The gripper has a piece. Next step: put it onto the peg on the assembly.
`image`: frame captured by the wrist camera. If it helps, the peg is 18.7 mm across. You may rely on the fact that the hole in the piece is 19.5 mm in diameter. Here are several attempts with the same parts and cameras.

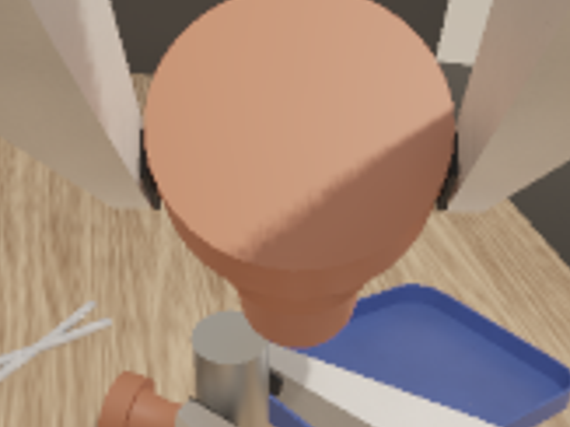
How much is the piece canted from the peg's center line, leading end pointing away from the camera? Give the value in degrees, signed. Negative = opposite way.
33

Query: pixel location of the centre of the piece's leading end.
[297, 291]

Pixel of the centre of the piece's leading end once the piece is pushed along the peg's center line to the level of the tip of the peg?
[295, 338]

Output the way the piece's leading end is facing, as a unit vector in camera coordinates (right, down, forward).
[-0.01, 0.24, 0.97]

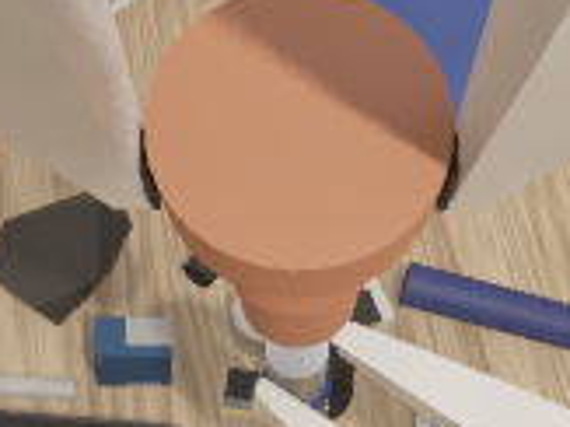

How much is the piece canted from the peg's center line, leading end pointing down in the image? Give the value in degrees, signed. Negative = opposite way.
0

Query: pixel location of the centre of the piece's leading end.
[297, 291]

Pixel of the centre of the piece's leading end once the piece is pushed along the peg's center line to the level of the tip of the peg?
[297, 347]

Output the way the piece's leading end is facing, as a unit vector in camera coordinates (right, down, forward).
[-0.01, 0.24, 0.97]

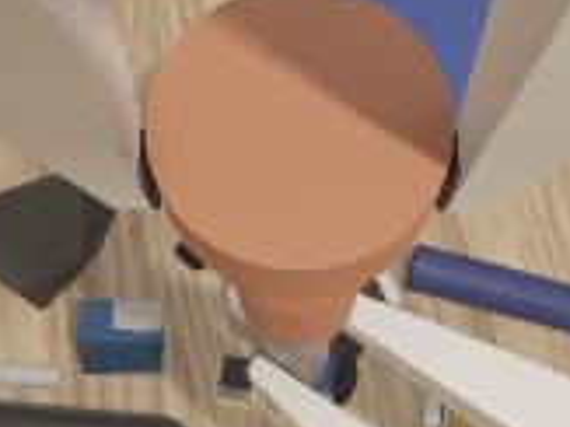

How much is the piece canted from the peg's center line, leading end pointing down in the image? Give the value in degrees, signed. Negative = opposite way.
0

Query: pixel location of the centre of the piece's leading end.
[297, 291]

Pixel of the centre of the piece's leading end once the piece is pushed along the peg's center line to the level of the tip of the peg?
[297, 319]

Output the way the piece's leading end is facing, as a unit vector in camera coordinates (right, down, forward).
[-0.01, 0.24, 0.97]

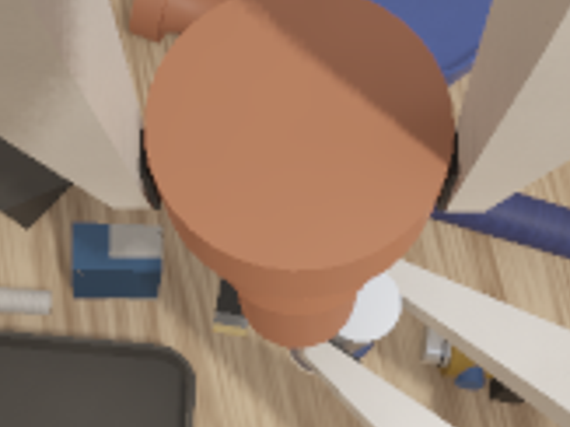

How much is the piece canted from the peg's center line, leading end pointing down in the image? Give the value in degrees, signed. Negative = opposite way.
8

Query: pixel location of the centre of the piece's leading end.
[297, 291]

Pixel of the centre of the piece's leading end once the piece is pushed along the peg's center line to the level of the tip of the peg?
[295, 296]

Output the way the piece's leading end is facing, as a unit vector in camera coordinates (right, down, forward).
[-0.01, 0.24, 0.97]

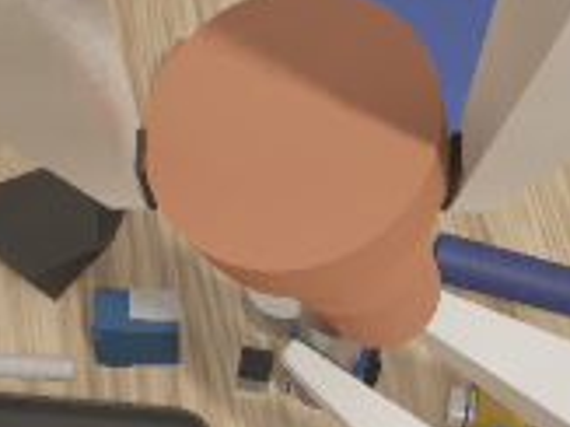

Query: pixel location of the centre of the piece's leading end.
[381, 290]

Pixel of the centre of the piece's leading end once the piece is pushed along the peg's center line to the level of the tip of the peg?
[376, 305]

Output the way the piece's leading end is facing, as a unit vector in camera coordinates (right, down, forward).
[0.23, 0.24, 0.94]

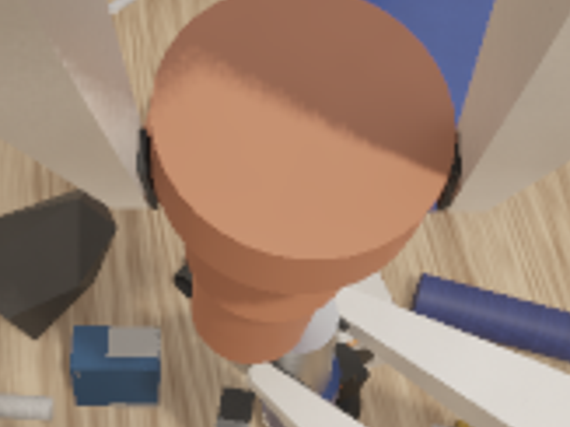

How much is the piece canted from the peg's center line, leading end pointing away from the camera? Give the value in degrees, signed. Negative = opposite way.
1

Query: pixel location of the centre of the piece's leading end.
[250, 307]

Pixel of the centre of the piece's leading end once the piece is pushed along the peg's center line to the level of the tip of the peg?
[252, 323]

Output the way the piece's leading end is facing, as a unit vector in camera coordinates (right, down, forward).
[-0.14, 0.30, 0.94]

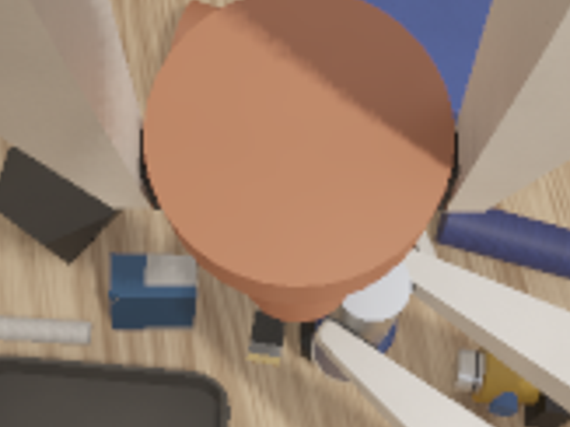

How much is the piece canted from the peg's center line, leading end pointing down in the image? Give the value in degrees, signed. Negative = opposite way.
-2

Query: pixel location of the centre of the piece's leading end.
[298, 264]

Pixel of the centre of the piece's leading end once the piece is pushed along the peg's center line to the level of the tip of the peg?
[296, 281]

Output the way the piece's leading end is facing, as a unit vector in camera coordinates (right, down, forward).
[0.00, 0.15, 0.99]

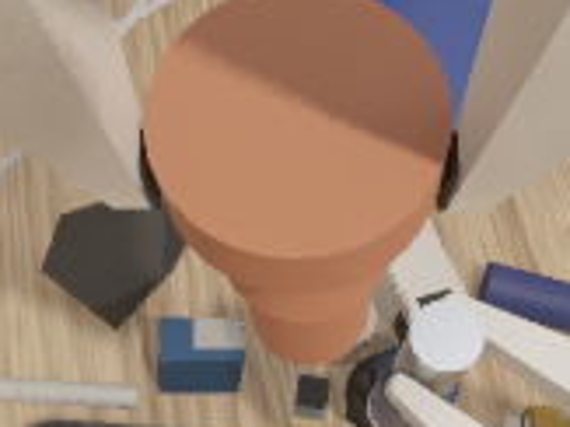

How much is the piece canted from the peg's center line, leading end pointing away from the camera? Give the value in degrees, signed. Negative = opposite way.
-2

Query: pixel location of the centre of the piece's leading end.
[309, 309]

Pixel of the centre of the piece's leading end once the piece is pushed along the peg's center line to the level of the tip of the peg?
[308, 334]

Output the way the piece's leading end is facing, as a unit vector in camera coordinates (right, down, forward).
[0.03, 0.30, 0.95]
